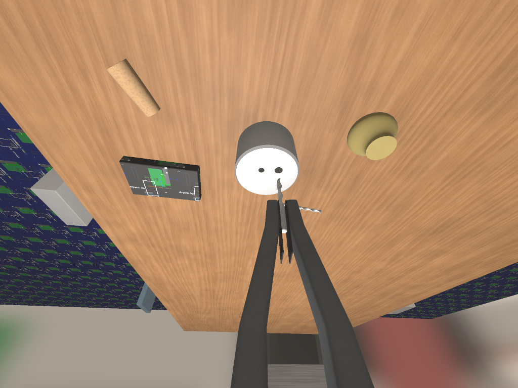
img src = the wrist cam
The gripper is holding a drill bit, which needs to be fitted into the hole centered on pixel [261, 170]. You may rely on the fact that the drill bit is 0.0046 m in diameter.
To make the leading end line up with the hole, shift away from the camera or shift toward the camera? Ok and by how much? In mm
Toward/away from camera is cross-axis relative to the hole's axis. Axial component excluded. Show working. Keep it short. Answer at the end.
Leading end at (278,179), hole at (261,170)
Gap along the axis ≈ 1.3 mm
Pushed straight in, it lands at (278,178)
Its miss has a component of 9.5 px away from the camera
Scale that way ≈ 0.88 px/mm
Offset = 9.5 / 0.88 = 10.8 mm
Answer: Toward, 10.8 mm
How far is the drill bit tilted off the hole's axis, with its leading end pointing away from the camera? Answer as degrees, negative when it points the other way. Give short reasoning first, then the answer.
If it were straight, the drill bit would be seen about 43° from end-on
It's seen about 40° from end-on
Its back end leans 43 - 40 = 3° toward the camera, so its leading end points away from the camera
Answer: 3
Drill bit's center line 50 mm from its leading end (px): (283,226)
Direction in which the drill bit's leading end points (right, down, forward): [0.01, -0.70, 0.72]
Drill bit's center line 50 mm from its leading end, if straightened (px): (283,228)
